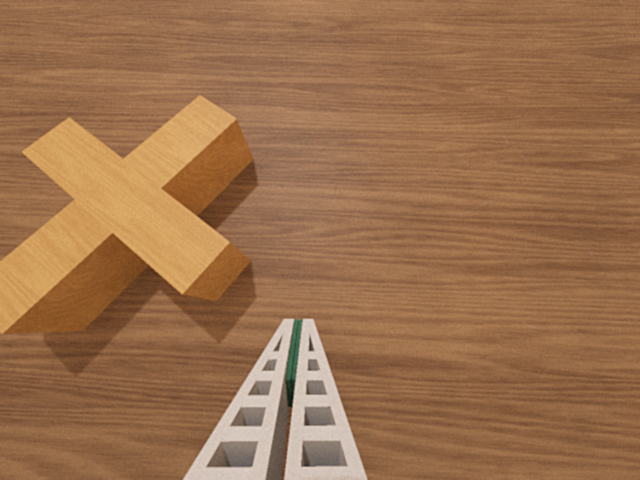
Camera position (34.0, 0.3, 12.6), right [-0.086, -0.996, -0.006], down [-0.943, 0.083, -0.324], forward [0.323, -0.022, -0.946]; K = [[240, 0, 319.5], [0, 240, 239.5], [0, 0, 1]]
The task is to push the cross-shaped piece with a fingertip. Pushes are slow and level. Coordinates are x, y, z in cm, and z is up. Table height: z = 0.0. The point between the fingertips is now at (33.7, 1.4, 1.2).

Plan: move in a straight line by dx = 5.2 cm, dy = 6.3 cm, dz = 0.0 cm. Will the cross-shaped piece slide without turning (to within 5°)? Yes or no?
Yes

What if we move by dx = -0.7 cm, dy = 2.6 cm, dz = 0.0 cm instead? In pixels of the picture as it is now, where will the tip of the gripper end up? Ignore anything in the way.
(239, 353)
